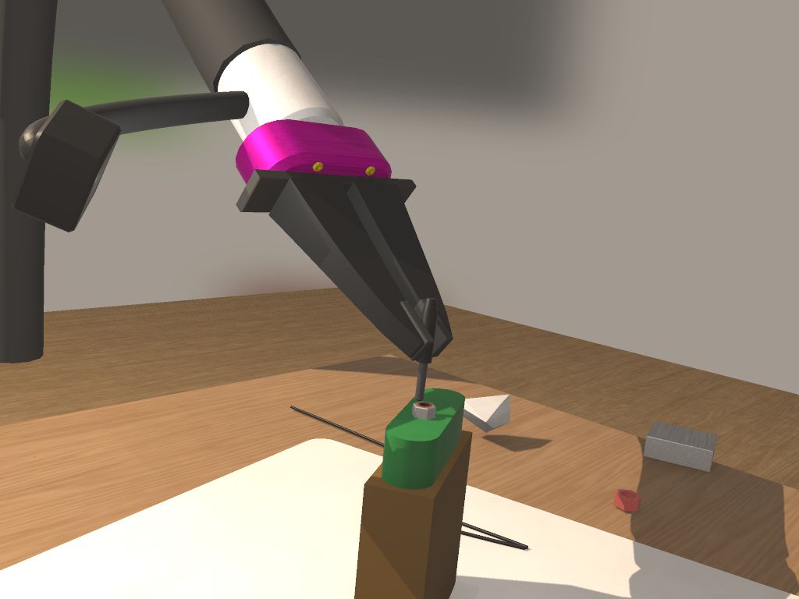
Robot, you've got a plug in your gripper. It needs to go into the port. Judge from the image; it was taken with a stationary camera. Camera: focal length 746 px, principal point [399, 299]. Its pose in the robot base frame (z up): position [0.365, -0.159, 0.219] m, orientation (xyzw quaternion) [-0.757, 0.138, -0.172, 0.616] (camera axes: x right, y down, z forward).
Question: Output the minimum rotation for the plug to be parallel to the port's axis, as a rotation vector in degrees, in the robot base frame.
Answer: [2, -3, 0]

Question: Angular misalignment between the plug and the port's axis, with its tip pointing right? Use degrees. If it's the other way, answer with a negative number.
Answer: -1.3

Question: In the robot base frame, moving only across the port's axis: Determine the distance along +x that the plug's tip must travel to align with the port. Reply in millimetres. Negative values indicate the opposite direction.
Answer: 1.3

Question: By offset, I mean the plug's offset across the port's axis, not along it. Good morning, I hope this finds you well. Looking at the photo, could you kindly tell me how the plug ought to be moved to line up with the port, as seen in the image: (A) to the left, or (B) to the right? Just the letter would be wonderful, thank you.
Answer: B

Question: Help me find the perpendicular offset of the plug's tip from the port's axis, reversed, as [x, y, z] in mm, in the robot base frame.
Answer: [1.3, -3.3, 0.0]
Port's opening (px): [424, 404]
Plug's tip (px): [418, 400]
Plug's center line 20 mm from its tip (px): [424, 357]
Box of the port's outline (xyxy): [419, 403, 429, 406]
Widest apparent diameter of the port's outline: 10 px
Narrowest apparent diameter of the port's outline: 3 px
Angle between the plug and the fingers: 49.9°
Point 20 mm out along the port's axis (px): [428, 362]
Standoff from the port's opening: 1.2 mm
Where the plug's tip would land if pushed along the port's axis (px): [418, 402]
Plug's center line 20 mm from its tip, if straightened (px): [423, 357]
